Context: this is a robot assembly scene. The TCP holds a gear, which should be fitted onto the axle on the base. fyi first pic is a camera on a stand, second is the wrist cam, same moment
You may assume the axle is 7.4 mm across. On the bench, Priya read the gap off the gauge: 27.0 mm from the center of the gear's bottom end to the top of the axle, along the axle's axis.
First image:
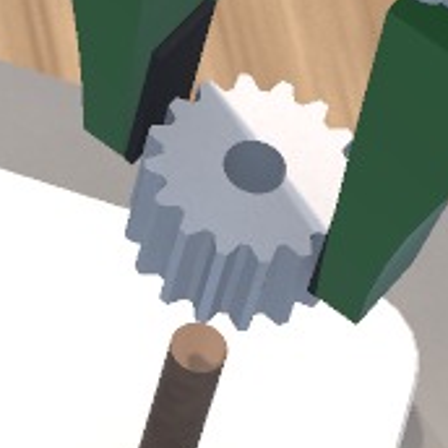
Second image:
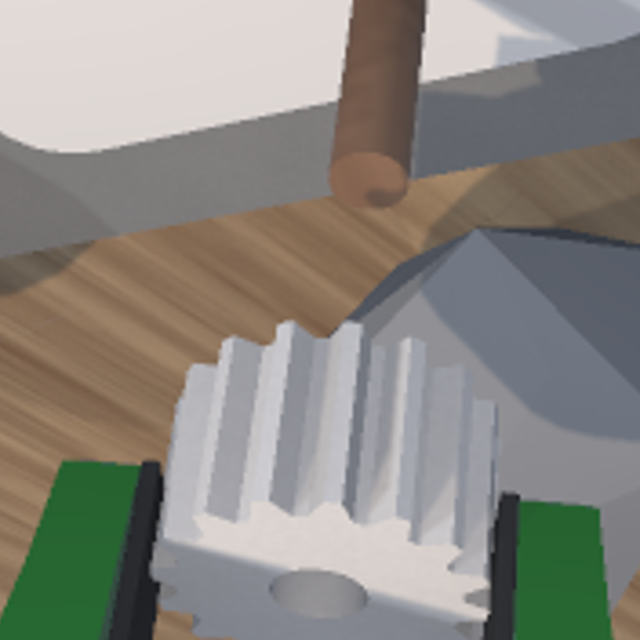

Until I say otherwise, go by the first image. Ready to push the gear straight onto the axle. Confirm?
Yes. It's lined up and straight, so guide it straight on.
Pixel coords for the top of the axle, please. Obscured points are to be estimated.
(199, 347)
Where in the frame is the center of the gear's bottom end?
(232, 237)
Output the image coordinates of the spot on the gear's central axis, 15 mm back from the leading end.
(253, 171)
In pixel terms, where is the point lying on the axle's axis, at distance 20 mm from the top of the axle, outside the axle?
(224, 266)
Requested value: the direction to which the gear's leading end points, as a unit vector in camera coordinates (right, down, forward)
[-0.04, 0.59, 0.81]
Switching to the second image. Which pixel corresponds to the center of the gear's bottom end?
(338, 423)
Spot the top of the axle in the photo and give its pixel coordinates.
(368, 181)
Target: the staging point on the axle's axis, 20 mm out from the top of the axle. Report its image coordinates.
(347, 355)
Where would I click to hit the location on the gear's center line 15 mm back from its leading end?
(320, 582)
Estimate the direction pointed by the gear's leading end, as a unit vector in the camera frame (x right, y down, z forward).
[0.09, -0.84, 0.53]
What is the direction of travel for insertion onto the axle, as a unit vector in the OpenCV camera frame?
[0.09, -0.84, 0.53]
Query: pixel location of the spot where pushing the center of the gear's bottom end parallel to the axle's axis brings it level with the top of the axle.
(367, 181)
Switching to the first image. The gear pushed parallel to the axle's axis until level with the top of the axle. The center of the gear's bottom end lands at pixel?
(198, 347)
